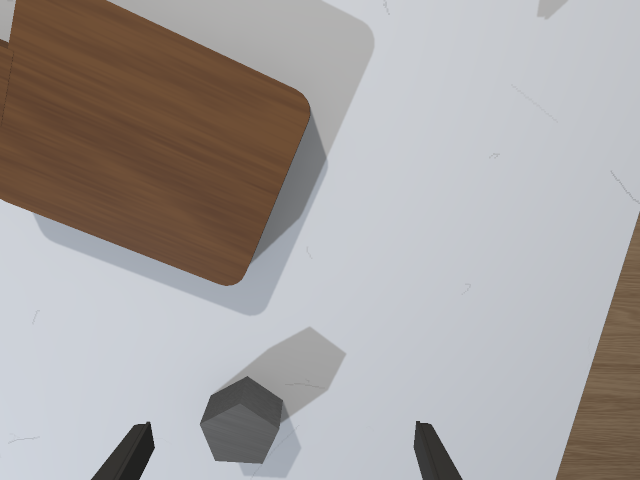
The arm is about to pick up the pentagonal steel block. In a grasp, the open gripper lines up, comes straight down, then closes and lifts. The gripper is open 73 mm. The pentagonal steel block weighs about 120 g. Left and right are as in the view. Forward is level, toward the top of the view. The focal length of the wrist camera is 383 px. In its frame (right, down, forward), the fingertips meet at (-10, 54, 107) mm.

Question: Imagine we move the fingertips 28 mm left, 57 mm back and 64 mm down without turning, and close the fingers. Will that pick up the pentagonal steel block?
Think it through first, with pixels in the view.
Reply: Open fingertips: (165, 421) and (315, 421)
Their height above the table: 7 mm
Way in: clear.
The fingers overlap it by 11 mm from their tips.
Width at the pads: 33 mm
Once gripped, the pads press on it about 20° from head-on.
Weight: about 120 g
Center of mass: (243, 421), 2 mm horizontally from the middle of where it's gripped
The pads can hold that.
Answer: Yes.
